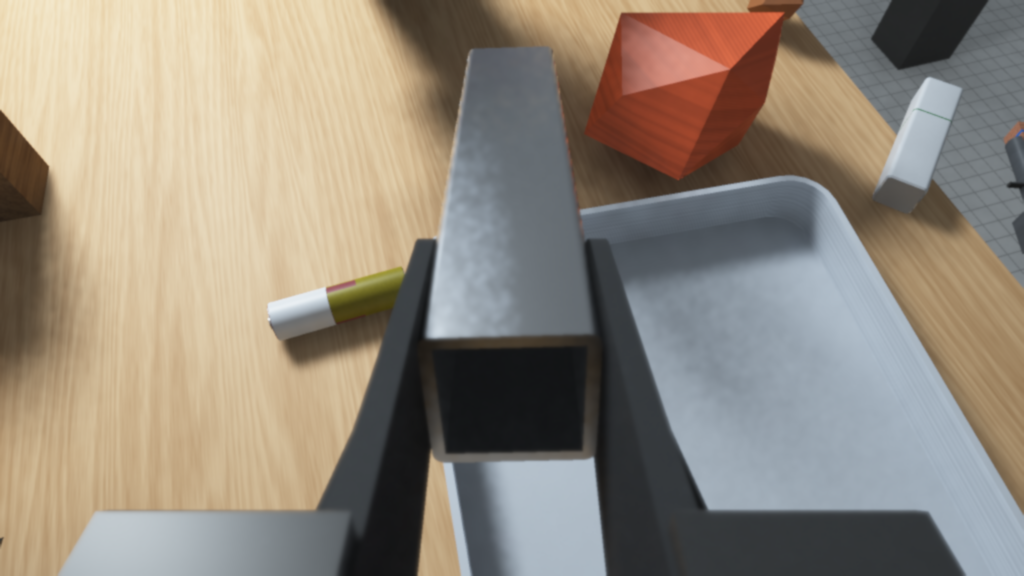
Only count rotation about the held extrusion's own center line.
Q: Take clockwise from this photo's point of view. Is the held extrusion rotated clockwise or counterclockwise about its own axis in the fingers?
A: counterclockwise

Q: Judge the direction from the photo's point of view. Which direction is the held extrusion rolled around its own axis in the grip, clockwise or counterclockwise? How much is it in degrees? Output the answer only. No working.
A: 1.8 degrees counterclockwise
